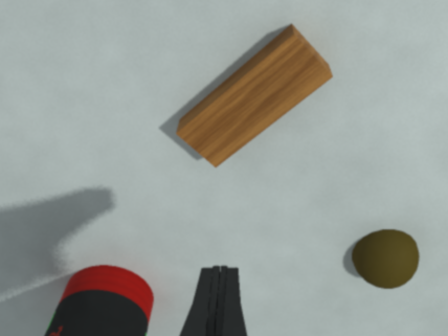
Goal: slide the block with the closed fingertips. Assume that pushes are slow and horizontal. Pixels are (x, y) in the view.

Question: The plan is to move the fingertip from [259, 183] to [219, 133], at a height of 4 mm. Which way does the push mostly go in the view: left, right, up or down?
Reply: up

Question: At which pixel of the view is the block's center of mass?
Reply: [251, 99]

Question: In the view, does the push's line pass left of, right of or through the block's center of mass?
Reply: Left of it

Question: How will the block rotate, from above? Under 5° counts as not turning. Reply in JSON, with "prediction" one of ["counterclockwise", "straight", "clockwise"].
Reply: {"prediction": "clockwise"}
